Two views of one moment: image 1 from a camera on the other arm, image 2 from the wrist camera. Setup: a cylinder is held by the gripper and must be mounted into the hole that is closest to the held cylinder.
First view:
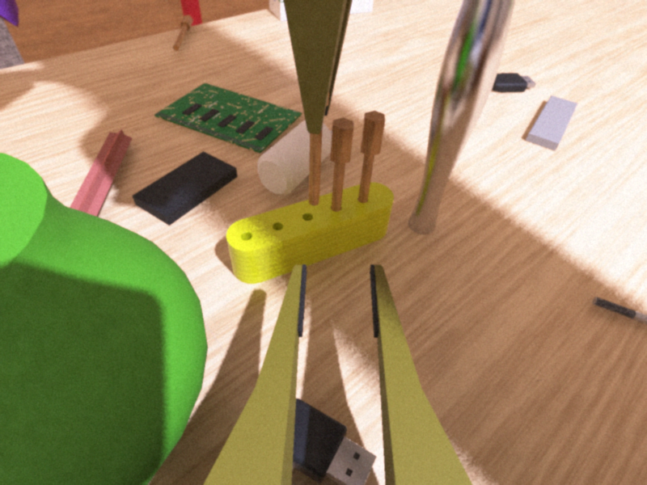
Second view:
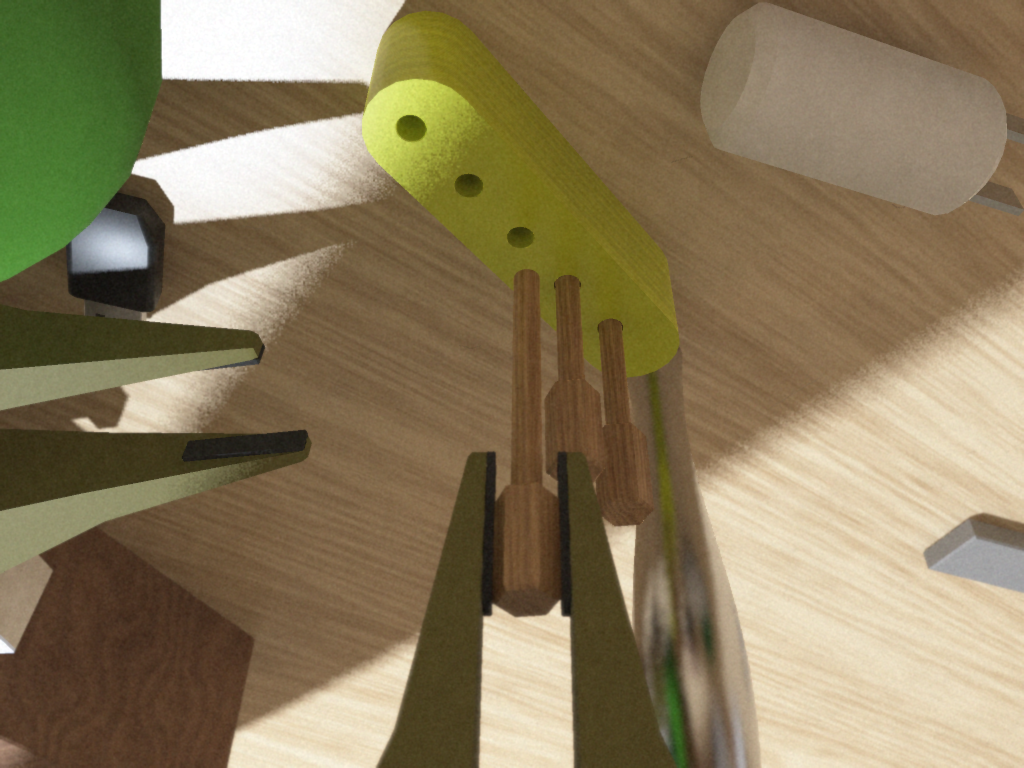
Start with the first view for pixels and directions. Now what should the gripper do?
Move the cylinder 2.5 mm left and 0.6 mm towards the camera. Then guide it straight in.
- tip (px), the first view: (313, 202)
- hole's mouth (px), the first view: (307, 216)
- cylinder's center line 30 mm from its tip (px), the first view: (315, 143)
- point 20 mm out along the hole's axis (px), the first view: (308, 181)
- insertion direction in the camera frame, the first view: [-0.05, 0.69, 0.72]
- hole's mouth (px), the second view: (520, 238)
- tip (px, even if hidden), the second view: (526, 277)
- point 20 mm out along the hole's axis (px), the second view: (519, 315)
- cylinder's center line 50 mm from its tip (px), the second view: (526, 517)
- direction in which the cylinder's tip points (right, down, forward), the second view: [0.01, -0.74, 0.67]
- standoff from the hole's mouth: 7.8 mm
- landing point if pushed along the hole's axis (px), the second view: (526, 248)
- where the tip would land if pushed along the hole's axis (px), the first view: (313, 215)
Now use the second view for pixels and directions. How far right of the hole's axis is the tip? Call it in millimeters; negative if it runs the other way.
1.1
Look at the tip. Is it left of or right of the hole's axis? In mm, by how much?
right, 1.1 mm
